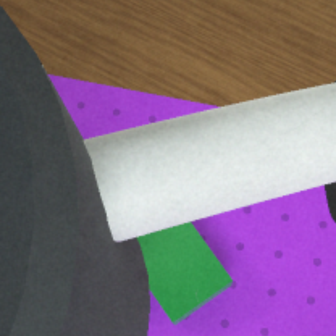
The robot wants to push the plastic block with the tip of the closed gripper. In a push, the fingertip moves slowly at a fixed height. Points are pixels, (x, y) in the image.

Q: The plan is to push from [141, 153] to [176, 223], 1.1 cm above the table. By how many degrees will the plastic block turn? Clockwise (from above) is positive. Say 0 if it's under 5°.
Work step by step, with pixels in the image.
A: In the image, it goes mostly down.
The center of mass is at [173, 260].
The push's line passes right of the center of mass.
Pushing down, right of the center of mass, turns it clockwise.
Answer: 16
